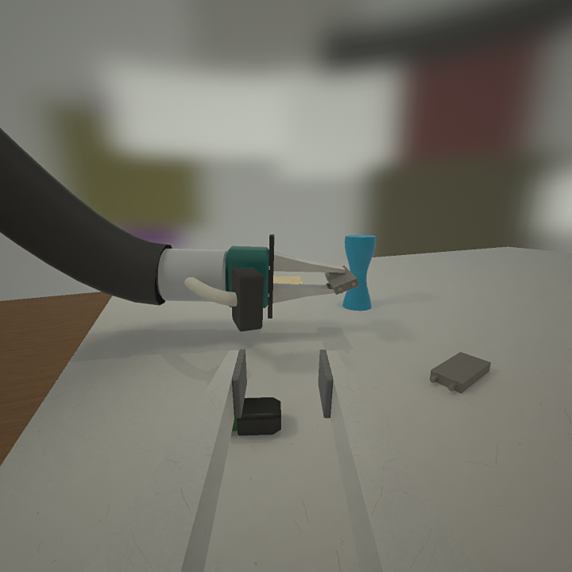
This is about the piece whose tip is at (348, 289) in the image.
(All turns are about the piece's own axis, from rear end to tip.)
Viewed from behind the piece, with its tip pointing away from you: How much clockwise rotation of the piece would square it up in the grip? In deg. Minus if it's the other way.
-24
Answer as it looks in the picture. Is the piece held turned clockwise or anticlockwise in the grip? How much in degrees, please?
Anticlockwise, 24 degrees
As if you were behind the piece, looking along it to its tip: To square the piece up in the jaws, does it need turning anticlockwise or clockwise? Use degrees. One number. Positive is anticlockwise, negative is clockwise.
+24
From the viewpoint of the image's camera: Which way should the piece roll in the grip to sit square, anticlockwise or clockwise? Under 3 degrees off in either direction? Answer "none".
Clockwise
